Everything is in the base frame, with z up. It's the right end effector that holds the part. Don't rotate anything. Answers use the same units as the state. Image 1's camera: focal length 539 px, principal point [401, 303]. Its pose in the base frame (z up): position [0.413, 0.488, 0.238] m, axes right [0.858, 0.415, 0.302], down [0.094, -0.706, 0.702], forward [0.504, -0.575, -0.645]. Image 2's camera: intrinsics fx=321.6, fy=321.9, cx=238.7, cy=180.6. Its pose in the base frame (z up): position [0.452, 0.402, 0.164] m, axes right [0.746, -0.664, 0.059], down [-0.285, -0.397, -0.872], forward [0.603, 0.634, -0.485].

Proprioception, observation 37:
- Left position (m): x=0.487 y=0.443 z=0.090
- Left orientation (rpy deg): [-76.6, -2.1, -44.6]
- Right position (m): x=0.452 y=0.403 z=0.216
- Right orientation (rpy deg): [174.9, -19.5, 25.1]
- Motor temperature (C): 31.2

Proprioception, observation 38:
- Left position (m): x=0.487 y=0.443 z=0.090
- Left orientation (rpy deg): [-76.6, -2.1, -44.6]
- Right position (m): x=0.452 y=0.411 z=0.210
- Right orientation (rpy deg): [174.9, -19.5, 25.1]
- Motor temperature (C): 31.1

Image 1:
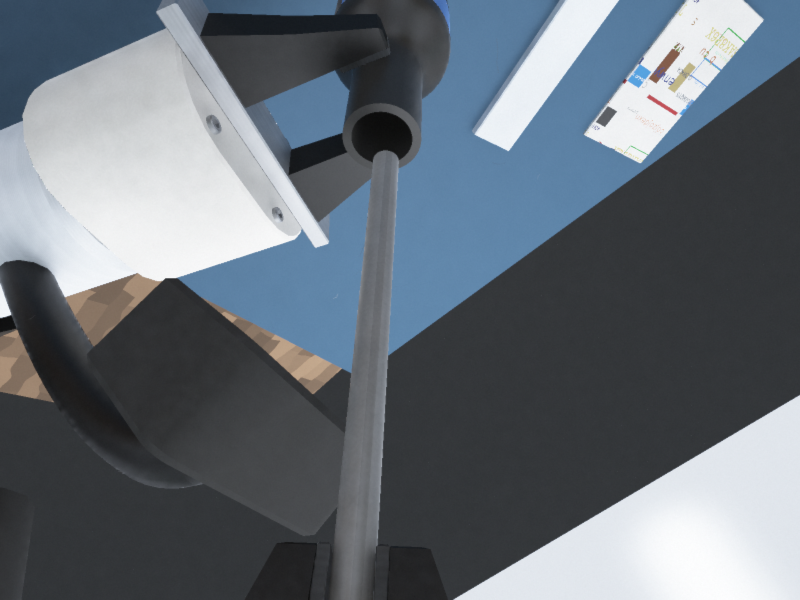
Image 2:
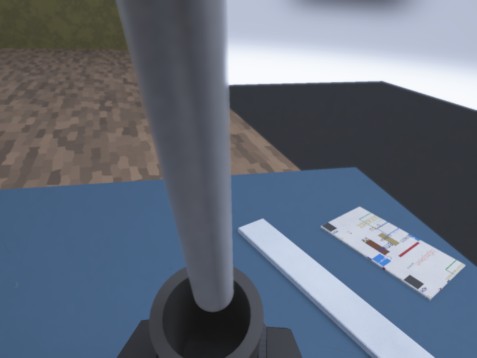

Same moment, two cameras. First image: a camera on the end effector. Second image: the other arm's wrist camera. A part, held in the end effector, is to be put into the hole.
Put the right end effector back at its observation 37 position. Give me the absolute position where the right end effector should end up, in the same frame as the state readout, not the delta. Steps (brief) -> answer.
Now at x=0.452 y=0.411 z=0.210
Move by x=0.000 y=-0.008 z=0.006
x: 0.452 + 0.000 = 0.452
y: 0.411 - 0.008 = 0.403
z: 0.210 + 0.006 = 0.216
Answer: x=0.452 y=0.403 z=0.216
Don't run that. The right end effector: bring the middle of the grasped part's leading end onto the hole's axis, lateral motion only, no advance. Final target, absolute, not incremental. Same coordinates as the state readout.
x=0.450 y=0.411 z=0.210
